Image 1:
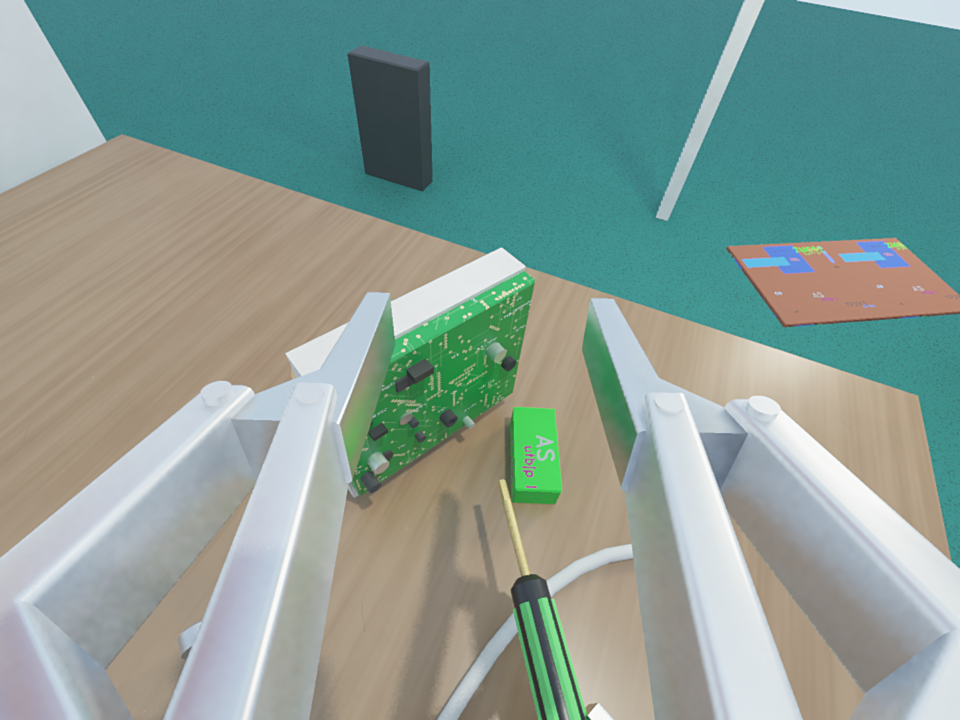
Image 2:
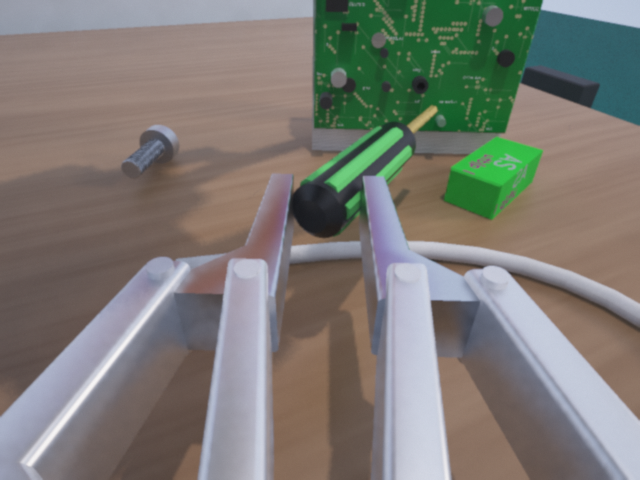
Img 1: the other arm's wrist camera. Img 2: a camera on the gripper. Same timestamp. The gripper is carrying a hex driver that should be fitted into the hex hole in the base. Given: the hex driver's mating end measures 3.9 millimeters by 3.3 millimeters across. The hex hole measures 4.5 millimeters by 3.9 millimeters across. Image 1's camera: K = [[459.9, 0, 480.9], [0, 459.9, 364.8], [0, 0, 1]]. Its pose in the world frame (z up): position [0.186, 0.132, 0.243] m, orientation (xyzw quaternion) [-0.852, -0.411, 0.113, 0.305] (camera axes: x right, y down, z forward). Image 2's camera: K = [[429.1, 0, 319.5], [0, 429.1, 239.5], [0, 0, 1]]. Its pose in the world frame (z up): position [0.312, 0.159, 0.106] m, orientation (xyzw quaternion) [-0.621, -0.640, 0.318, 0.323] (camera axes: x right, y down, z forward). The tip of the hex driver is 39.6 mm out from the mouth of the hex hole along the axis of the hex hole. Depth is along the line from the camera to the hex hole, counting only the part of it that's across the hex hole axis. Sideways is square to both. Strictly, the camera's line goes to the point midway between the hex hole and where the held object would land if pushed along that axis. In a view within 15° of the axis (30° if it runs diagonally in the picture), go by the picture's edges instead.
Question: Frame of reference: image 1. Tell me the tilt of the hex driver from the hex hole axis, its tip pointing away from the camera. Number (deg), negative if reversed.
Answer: +13

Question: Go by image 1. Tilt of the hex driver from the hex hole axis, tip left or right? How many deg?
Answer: 25° right

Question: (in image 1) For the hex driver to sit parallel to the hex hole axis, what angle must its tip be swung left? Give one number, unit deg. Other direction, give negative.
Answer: +25

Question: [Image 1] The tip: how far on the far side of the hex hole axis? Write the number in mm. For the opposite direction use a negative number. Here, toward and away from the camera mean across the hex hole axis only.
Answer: -2.5

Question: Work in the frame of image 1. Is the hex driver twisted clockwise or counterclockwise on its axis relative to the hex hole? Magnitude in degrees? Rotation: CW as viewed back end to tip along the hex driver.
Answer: Unclear from this view: probably between 10° clockwise and 21° counterclockwise. A closer look or another angle would help.

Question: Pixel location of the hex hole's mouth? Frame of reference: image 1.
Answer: (451, 422)

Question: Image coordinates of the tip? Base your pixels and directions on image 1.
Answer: (501, 480)

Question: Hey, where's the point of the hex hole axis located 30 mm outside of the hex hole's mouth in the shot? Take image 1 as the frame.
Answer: (490, 465)

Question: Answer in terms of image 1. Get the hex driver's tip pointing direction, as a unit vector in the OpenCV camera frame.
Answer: [-0.21, -0.75, 0.62]

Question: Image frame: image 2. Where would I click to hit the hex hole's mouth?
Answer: (420, 86)

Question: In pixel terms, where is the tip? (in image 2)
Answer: (433, 109)

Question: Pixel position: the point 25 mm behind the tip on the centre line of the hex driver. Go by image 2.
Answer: (414, 126)

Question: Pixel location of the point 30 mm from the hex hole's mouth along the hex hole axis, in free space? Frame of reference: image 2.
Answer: (432, 106)

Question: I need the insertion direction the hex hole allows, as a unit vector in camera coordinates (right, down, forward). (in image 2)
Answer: [0.02, -0.59, 0.81]

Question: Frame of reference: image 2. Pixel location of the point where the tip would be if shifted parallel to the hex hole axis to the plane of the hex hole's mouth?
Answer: (417, 82)

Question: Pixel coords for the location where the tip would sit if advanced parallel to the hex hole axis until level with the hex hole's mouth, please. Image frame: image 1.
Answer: (449, 422)
